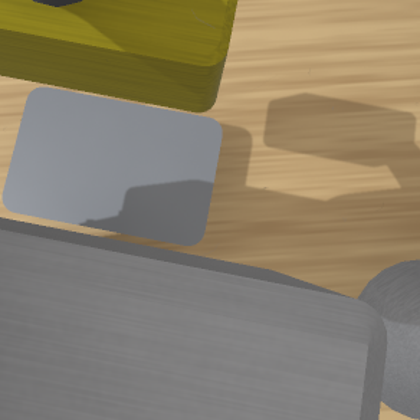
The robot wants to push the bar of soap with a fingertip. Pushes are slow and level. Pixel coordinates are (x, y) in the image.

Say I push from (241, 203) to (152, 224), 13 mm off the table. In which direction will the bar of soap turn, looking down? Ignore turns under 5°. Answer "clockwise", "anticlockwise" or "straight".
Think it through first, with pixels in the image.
In the image, it goes mostly left.
The center of mass is at (118, 169).
The push's line passes below the center of mass.
Pushing left, below the center of mass, turns it clockwise.
Answer: clockwise
